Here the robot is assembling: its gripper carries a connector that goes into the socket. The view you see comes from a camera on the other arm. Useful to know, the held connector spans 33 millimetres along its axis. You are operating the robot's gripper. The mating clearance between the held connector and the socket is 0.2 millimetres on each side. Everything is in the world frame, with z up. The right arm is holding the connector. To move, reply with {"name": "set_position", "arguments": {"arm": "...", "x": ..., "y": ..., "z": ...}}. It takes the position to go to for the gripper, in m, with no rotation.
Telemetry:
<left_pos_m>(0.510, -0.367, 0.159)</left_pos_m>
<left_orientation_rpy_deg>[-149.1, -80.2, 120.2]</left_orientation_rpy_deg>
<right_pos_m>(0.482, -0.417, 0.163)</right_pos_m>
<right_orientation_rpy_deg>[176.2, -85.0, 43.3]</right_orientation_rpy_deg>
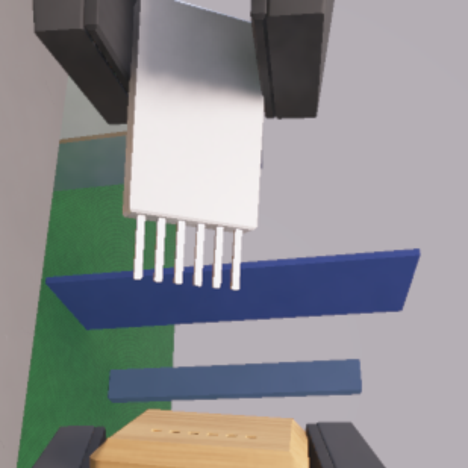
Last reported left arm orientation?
[-149.1, -80.2, 120.2]
